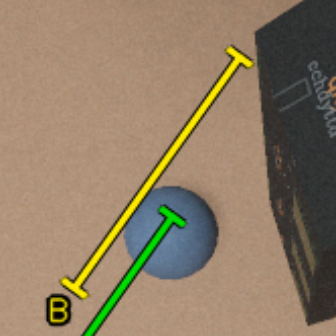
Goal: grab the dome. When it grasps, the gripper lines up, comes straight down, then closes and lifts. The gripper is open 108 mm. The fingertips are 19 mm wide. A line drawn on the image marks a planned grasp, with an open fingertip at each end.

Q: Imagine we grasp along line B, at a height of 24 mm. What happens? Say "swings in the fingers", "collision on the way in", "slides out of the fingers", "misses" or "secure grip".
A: misses
